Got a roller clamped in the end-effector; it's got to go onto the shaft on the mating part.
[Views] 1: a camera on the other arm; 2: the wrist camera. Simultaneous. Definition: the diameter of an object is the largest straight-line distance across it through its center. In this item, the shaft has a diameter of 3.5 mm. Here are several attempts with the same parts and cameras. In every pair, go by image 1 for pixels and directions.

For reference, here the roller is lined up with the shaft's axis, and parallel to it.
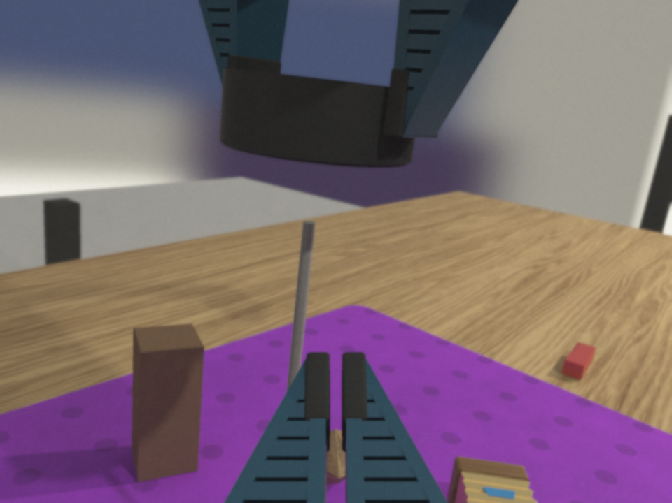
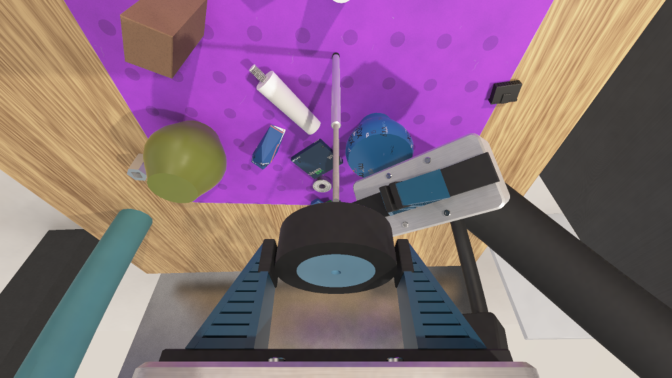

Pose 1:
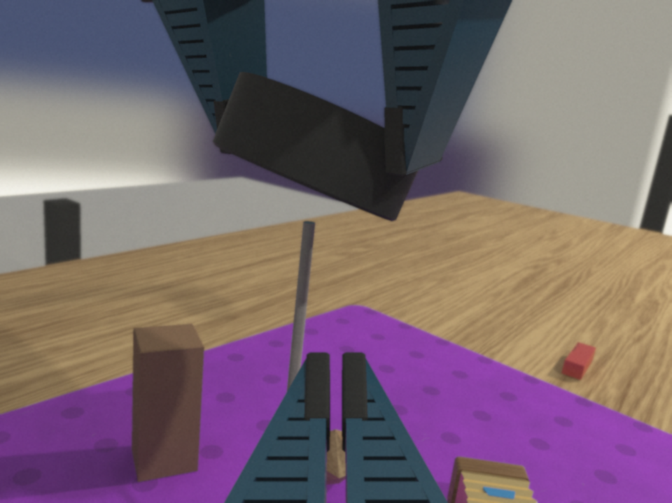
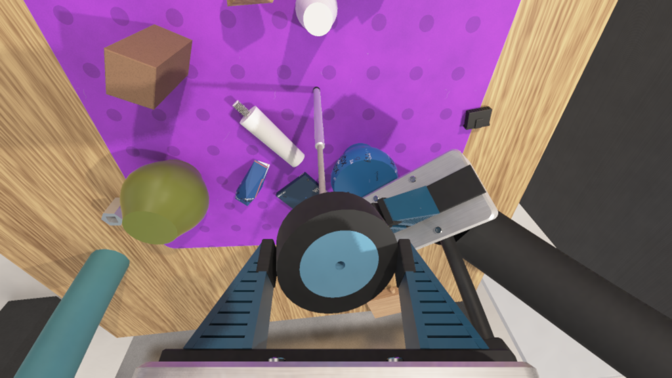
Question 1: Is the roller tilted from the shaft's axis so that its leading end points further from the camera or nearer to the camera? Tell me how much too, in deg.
nearer, 8°
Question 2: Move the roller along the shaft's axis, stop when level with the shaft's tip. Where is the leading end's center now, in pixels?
(300, 227)

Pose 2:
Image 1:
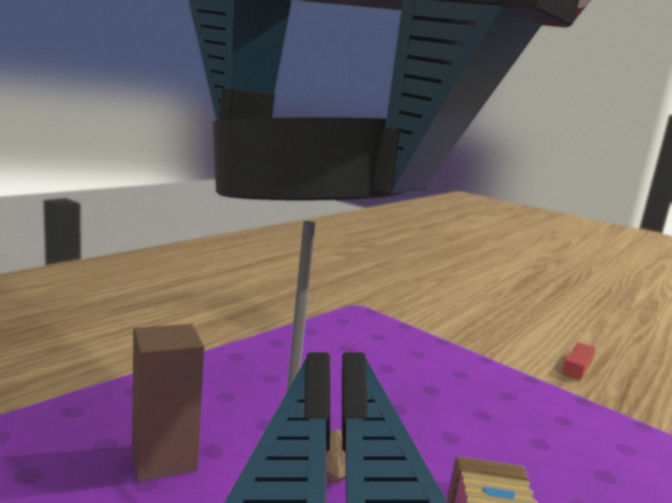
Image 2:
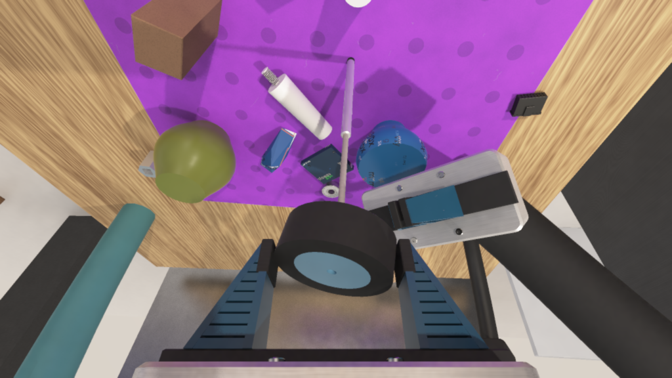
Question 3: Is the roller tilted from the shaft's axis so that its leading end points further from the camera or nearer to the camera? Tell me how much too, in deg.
nearer, 6°
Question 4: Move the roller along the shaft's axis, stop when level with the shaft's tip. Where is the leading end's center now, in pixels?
(308, 223)

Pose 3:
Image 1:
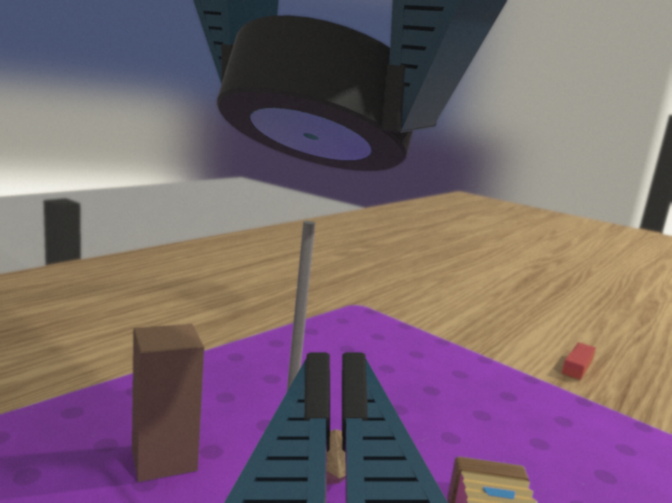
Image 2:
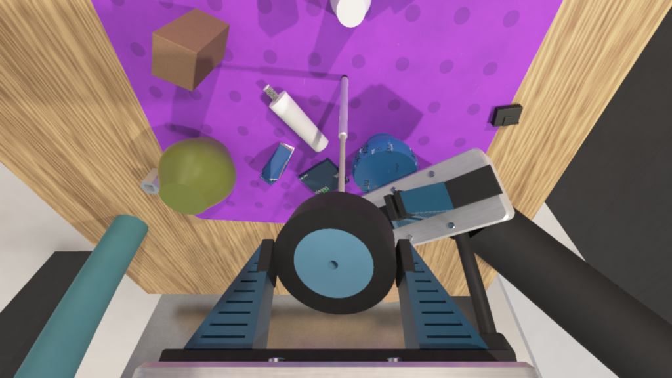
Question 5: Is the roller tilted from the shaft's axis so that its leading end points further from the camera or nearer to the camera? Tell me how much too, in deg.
nearer, 23°
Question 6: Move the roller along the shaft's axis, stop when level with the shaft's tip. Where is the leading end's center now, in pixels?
(302, 223)
